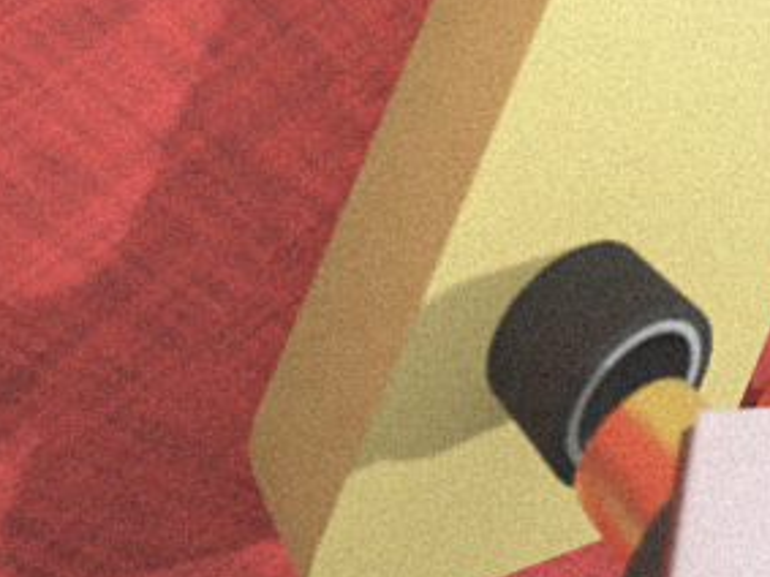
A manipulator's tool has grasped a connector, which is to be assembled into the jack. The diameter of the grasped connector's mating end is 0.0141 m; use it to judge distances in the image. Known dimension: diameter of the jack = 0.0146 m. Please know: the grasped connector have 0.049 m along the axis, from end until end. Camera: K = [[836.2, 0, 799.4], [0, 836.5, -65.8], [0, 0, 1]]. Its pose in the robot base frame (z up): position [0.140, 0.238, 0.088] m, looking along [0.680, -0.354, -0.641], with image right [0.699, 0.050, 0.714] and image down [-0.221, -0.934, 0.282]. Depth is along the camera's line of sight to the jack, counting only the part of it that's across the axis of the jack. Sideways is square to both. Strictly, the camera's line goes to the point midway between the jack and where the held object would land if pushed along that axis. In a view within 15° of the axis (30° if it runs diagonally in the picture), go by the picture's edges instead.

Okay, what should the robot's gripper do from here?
Swing the connector's tail end 2.0° right, pivoting on its tip. Shift the connector 2.9 mm right and 1.4 mm farther from the camera. Then push it straight in.
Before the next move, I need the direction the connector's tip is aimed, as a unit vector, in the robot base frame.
[0.04, -0.01, -1.00]
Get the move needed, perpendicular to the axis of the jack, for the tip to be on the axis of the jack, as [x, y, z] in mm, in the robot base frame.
[3.2, -0.1, 0.0]
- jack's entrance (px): (637, 394)
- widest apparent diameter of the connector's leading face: 112 px
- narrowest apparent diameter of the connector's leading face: 55 px
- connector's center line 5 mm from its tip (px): (655, 466)
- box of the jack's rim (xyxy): [576, 329, 691, 461]
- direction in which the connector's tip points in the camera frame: [-0.68, -0.28, 0.67]
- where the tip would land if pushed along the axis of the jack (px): (611, 412)
